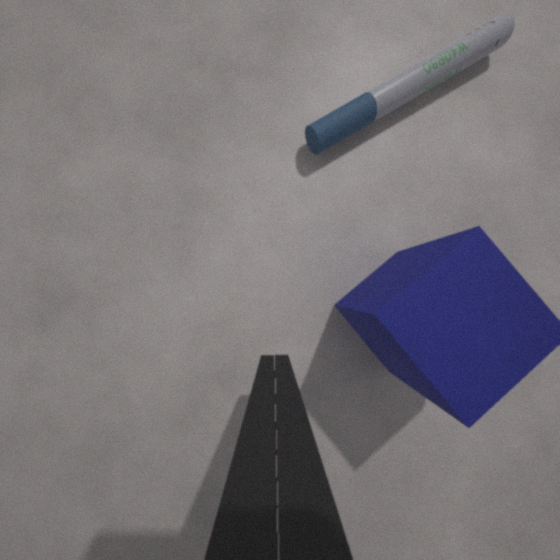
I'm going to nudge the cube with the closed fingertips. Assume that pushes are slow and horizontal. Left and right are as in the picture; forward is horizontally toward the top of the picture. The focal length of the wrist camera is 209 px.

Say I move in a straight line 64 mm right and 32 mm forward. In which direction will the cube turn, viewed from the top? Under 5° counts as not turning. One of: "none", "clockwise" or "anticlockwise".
clockwise

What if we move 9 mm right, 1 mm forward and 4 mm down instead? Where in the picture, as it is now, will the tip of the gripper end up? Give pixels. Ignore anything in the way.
(292, 364)

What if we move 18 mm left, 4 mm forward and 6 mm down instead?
(238, 357)
